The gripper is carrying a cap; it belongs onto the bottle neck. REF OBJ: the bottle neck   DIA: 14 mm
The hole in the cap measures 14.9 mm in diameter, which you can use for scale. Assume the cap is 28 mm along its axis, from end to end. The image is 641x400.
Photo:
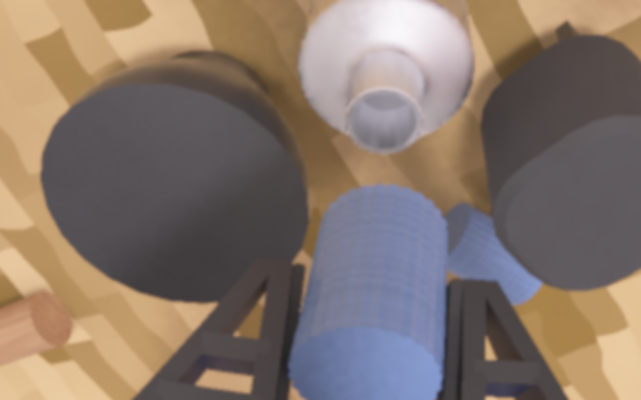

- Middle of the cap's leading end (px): [383, 233]
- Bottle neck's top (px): [383, 122]
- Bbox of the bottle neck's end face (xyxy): [344, 88, 423, 154]
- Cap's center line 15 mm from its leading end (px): [374, 304]
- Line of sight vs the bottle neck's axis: 32°
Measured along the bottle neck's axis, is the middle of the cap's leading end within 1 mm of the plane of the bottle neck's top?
No
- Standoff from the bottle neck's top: 32.1 mm
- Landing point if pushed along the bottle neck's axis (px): [389, 120]
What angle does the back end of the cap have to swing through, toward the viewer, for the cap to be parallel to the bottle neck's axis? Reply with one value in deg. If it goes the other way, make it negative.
1
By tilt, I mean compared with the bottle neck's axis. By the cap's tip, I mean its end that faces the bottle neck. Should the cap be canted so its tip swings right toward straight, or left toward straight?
Left
